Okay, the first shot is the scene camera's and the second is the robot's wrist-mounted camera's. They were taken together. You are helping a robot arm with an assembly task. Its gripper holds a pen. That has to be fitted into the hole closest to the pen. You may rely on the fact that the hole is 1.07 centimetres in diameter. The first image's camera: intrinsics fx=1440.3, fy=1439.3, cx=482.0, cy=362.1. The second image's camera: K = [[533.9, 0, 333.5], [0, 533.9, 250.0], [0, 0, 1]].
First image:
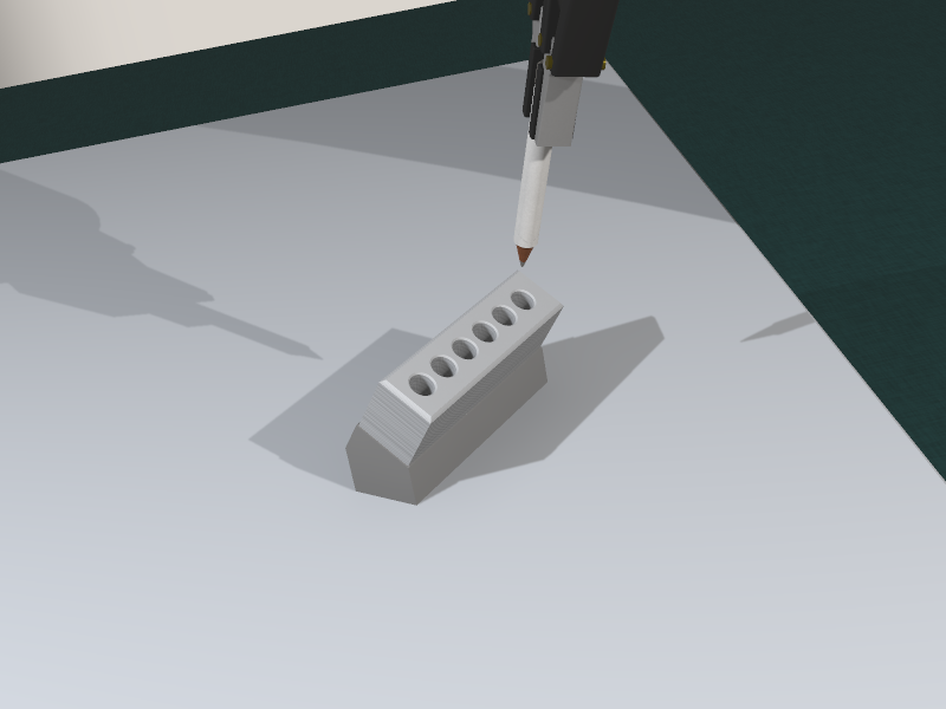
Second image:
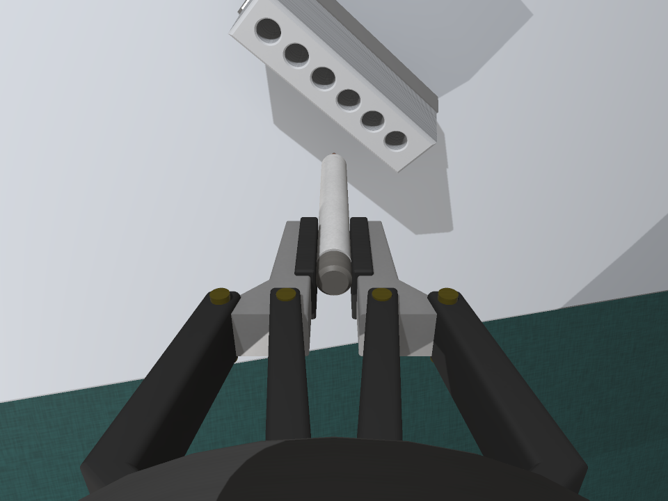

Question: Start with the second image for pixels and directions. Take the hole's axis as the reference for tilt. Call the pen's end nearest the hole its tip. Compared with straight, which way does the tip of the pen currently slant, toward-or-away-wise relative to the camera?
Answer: Away from the camera
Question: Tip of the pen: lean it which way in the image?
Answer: Right
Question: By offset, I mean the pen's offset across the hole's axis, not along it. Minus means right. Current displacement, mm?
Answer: 2 mm
